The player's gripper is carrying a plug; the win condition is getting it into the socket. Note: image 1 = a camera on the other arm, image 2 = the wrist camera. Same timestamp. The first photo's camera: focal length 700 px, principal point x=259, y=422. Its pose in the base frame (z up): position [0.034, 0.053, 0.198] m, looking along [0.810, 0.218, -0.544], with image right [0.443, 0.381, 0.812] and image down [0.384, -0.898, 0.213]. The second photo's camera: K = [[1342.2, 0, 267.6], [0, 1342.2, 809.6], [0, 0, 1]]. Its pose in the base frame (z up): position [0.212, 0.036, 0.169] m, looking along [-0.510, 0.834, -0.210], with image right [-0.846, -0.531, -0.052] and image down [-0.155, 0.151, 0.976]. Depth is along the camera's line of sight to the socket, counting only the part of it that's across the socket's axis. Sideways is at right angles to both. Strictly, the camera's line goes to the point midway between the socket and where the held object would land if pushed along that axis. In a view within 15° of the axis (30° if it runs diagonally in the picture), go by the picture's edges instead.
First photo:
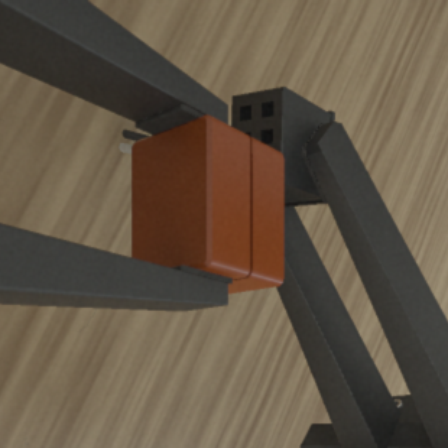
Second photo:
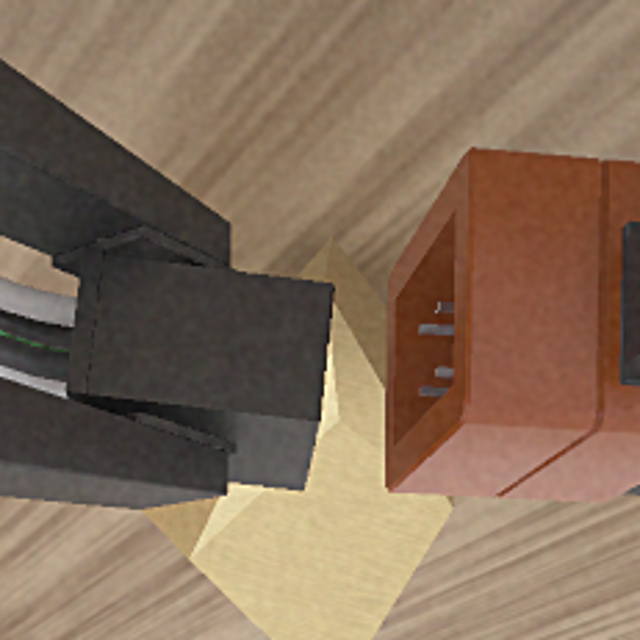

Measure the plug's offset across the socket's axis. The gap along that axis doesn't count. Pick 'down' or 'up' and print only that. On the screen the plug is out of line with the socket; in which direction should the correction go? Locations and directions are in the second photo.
up
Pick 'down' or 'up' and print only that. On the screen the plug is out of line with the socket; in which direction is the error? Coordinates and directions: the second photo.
down
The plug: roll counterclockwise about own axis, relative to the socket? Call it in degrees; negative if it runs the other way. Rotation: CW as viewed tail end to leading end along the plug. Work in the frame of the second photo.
6.0
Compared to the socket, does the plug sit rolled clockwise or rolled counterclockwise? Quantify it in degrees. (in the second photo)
6.0° counterclockwise
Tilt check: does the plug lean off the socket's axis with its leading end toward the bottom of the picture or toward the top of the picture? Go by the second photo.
Down
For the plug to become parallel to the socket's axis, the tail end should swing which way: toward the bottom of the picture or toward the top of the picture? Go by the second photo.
Down
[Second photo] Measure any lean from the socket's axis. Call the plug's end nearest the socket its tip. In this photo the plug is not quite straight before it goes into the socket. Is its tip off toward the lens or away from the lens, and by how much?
Toward the lens, 7.6°
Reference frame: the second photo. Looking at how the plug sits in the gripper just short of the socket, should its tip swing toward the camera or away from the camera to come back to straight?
Its tip should swing 7.6° away from the camera.
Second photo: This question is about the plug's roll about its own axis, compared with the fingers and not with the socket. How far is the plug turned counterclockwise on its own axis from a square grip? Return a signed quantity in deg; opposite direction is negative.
6.3
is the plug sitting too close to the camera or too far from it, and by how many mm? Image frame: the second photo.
too far from the camera, 21 mm
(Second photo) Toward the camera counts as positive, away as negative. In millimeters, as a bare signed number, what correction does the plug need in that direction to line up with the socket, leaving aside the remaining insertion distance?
21
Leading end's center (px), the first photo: x=255, y=138
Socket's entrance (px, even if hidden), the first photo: x=244, y=227
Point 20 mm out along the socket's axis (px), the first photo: x=295, y=245
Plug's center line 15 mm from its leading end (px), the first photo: x=288, y=152
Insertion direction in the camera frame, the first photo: [-0.61, -0.01, -0.79]
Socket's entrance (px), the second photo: x=421, y=338
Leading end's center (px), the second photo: x=319, y=394
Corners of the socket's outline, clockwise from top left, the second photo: x=455, y=208, x=453, y=384, x=392, y=447, x=395, y=299
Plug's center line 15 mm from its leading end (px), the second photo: x=180, y=377
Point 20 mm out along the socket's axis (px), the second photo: x=204, y=324
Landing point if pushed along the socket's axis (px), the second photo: x=368, y=397
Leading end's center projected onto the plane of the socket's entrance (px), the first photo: x=240, y=130
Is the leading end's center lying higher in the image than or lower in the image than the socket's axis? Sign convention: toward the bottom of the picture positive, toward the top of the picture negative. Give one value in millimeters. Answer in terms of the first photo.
-19
